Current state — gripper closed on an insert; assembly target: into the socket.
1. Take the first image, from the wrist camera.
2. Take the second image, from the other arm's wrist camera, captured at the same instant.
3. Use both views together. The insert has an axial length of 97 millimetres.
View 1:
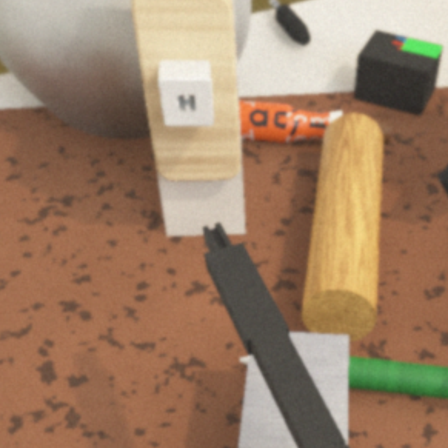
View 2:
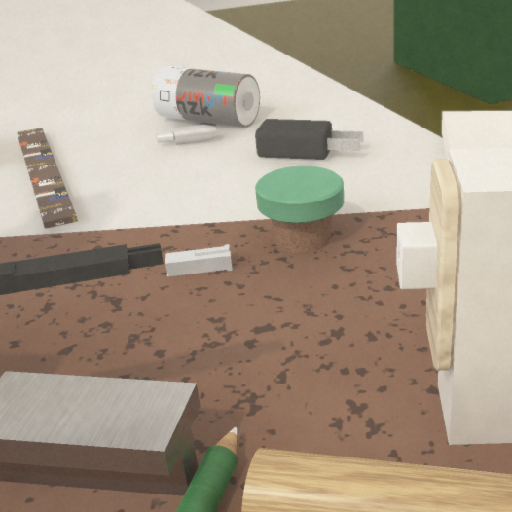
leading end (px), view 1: (212, 231)
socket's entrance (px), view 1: (187, 103)
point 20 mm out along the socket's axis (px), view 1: (186, 145)
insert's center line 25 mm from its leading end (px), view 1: (250, 306)
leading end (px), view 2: (161, 253)
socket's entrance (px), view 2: (398, 255)
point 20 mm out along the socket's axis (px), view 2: (325, 257)
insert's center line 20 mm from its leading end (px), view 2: (81, 266)
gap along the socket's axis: 62.9 mm
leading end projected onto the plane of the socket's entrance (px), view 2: (400, 246)
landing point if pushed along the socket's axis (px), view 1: (207, 81)
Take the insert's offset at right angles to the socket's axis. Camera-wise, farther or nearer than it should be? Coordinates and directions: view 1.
Nearer
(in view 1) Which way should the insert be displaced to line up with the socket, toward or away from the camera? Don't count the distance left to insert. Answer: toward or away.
away
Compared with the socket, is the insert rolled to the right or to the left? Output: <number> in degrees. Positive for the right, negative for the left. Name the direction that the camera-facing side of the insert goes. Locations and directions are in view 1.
-3
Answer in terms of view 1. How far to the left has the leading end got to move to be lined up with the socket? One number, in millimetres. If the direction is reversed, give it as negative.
5.7
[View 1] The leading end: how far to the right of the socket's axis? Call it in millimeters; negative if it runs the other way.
5.7
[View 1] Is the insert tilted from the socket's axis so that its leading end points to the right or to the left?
left
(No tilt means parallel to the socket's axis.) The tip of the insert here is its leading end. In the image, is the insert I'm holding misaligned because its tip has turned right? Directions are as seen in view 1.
No
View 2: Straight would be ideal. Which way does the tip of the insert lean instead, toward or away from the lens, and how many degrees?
Away from the lens, 15°
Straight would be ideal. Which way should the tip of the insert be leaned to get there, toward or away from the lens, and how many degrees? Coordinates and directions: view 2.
Toward the lens, 15°
